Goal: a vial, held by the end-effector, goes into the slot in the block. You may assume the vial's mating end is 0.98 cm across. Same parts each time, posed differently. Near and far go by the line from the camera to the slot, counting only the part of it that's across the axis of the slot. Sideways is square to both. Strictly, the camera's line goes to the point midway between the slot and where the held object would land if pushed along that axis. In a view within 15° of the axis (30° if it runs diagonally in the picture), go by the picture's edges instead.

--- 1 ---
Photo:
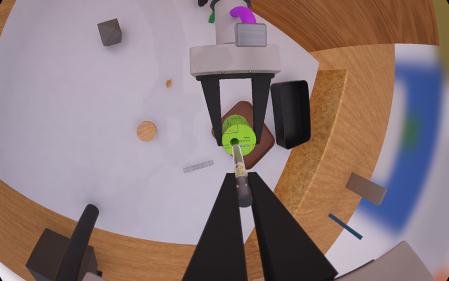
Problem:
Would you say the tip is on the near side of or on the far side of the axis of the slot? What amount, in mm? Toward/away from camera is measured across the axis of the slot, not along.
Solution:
Near side, 3 mm
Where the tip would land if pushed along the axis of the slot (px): (234, 140)
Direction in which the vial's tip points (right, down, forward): [0.01, -0.32, 0.95]

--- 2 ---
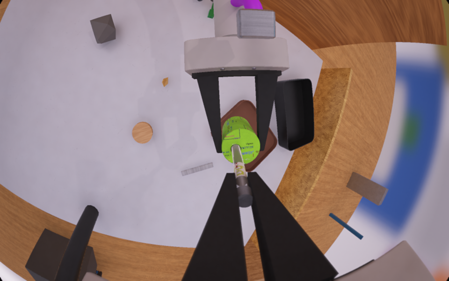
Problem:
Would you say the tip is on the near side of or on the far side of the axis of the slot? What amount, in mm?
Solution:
Near side, 2 mm
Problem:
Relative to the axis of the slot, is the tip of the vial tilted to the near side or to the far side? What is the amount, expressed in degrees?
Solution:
Far side, 1 degree
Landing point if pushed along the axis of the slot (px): (235, 147)
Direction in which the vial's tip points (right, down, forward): [0.00, -0.32, 0.95]

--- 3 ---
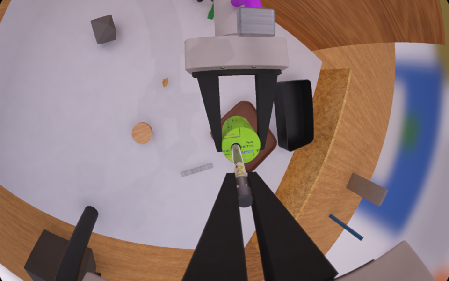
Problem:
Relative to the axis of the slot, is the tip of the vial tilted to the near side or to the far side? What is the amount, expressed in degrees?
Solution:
0 degrees
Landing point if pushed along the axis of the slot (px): (235, 147)
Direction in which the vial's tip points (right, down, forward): [0.00, -0.32, 0.95]

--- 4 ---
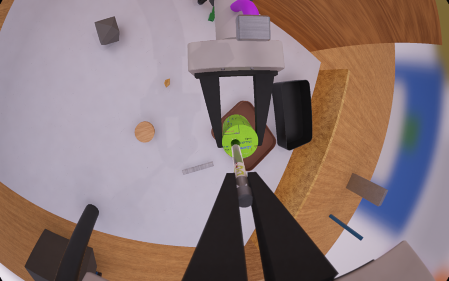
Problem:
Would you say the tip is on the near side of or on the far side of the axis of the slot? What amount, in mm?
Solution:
0 mm
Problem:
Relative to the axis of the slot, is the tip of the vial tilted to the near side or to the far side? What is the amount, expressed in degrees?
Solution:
0 degrees
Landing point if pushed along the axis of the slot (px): (234, 143)
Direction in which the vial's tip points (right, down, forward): [0.00, -0.32, 0.95]

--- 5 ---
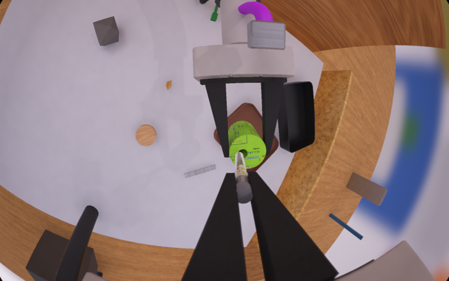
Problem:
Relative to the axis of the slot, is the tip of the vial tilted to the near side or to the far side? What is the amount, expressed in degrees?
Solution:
Far side, 9 degrees
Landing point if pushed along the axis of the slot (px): (238, 154)
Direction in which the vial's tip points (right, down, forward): [0.05, -0.18, 0.98]

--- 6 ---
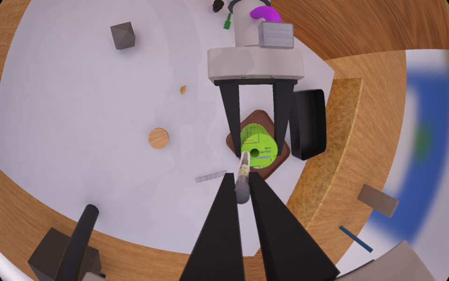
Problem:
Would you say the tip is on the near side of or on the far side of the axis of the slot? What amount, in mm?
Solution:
Near side, 3 mm
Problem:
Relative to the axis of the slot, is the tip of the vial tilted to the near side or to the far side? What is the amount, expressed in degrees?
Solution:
Far side, 5 degrees
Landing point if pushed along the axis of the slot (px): (245, 152)
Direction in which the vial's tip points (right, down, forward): [0.16, -0.20, 0.97]

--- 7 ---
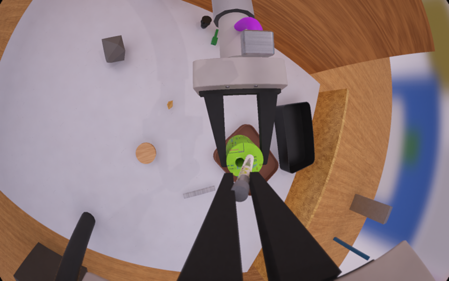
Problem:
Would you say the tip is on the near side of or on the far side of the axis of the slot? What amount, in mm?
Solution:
Near side, 2 mm
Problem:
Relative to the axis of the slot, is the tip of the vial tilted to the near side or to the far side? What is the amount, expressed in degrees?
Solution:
Far side, 6 degrees
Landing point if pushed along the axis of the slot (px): (249, 157)
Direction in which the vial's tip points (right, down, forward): [0.22, -0.14, 0.97]

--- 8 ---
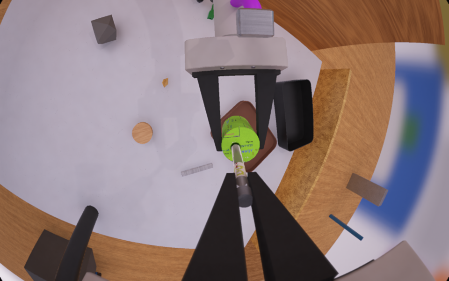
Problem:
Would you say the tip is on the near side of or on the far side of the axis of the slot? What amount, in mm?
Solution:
0 mm
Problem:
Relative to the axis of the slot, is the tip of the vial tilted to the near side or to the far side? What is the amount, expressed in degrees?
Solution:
0 degrees
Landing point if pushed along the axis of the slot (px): (235, 147)
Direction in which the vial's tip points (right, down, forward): [0.00, -0.32, 0.95]
